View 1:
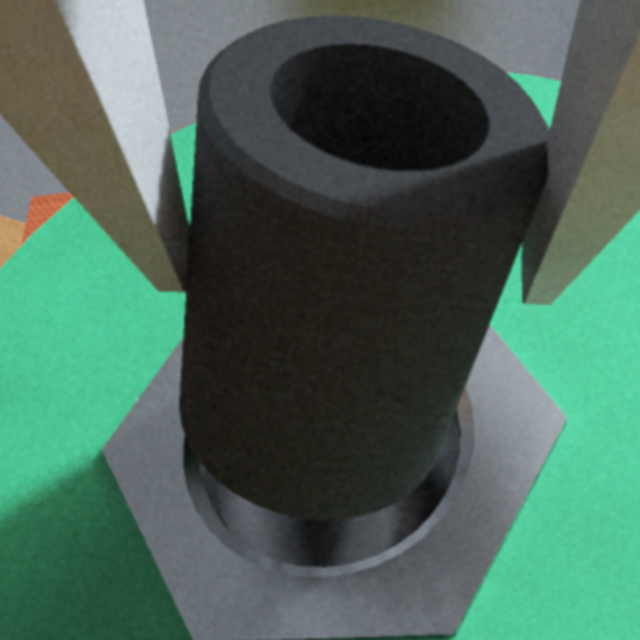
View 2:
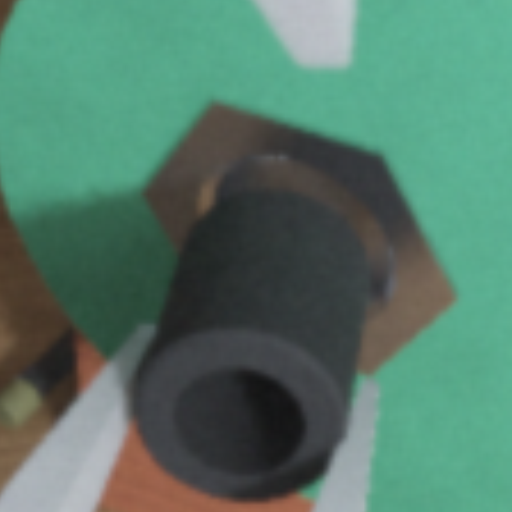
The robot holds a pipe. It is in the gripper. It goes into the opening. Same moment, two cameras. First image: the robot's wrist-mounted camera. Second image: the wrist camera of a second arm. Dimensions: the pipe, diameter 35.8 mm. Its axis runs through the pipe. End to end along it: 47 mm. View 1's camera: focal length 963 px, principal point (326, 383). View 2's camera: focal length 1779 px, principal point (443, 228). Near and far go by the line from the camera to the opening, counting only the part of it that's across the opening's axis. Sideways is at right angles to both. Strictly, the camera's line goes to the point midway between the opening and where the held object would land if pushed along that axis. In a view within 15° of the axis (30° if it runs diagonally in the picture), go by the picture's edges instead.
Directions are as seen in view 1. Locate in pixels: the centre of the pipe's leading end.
(312, 407)
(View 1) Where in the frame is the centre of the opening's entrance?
(325, 434)
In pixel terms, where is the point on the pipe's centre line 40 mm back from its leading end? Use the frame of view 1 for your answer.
(367, 163)
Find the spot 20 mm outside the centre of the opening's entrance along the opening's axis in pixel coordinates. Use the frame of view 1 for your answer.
(296, 361)
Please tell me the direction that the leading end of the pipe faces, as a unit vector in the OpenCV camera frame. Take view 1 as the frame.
[-0.15, 0.66, 0.74]
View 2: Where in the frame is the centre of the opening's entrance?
(295, 245)
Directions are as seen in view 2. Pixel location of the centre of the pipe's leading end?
(275, 271)
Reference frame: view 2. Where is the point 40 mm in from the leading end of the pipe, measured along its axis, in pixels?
(245, 396)
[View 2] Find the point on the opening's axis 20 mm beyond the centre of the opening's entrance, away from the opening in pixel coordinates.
(247, 312)
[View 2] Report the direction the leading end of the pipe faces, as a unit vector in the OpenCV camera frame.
[0.05, -0.51, 0.86]
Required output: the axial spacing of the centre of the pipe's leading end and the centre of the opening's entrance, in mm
8.1 mm
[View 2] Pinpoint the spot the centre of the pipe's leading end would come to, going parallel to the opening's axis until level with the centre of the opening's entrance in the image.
(294, 245)
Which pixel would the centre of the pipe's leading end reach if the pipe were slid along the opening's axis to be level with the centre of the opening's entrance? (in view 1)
(323, 434)
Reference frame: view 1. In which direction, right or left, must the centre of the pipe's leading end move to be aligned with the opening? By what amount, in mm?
right, 0.2 mm
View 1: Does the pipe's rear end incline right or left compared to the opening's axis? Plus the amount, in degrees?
right, 22 deg
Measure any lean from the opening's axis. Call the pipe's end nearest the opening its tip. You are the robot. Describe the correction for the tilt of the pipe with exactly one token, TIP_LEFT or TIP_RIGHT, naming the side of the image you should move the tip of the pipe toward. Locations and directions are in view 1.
TIP_RIGHT
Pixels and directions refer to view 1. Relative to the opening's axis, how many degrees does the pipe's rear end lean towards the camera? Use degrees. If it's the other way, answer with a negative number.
-5
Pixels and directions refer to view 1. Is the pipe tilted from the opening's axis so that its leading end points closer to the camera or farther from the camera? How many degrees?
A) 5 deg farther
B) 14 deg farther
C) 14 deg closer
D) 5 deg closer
D
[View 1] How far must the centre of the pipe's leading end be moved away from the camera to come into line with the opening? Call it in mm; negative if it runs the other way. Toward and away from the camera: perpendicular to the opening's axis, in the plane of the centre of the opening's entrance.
0.0
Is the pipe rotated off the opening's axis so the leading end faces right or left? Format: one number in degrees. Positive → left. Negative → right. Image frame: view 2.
12
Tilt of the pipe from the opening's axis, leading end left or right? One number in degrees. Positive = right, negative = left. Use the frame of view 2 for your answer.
-12
